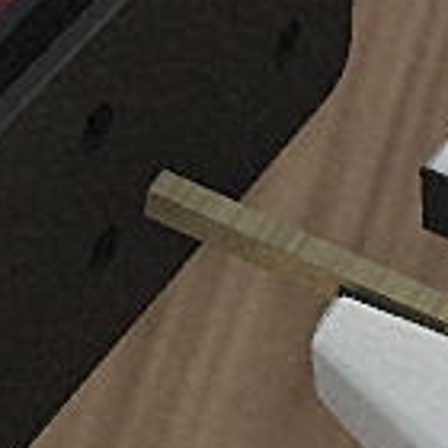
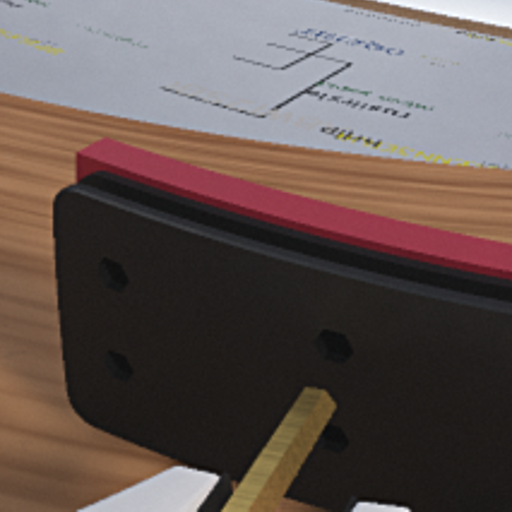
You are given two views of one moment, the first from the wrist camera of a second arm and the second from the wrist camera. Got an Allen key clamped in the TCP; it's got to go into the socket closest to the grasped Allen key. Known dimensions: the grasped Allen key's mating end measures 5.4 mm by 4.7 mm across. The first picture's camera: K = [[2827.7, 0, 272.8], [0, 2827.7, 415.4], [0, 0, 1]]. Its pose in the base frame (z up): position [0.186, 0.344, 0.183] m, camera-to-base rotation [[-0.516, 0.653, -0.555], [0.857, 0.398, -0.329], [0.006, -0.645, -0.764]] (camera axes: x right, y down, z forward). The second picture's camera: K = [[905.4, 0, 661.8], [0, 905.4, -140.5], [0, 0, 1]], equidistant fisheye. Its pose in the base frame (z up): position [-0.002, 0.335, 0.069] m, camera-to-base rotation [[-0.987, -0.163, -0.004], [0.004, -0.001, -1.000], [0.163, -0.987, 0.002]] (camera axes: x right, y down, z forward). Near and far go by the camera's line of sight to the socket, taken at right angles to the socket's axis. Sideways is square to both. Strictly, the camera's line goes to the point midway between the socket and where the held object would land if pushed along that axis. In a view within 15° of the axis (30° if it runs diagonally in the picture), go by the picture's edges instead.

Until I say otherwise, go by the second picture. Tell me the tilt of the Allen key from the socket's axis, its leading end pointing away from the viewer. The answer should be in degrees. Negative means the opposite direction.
0
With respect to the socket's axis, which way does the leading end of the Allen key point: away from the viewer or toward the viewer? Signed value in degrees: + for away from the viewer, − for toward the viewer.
0
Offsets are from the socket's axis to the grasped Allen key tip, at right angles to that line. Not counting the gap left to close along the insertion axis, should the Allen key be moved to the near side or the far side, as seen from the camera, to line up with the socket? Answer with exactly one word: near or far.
near
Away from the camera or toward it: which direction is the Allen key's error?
Away from the camera.
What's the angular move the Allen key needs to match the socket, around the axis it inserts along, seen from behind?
9 degrees clockwise
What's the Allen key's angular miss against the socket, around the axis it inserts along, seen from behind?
9 degrees counterclockwise
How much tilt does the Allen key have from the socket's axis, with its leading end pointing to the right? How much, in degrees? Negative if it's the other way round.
0
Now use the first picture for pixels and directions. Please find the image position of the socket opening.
x=96, y=129
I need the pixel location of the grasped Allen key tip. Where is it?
x=156, y=193
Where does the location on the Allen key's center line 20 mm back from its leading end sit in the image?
x=339, y=275
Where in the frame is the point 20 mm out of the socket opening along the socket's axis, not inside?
x=280, y=209
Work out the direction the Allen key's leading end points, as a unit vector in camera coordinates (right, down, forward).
[-0.85, -0.40, 0.33]
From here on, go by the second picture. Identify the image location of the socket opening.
x=333, y=346
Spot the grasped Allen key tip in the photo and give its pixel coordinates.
x=318, y=401
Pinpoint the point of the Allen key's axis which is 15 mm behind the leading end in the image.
x=277, y=465
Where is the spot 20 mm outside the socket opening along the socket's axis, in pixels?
x=280, y=426
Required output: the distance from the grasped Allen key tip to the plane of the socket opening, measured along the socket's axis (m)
0.0063
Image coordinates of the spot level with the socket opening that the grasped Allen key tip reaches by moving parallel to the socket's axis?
x=333, y=377
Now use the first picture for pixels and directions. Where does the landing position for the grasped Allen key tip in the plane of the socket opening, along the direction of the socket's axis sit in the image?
x=100, y=168
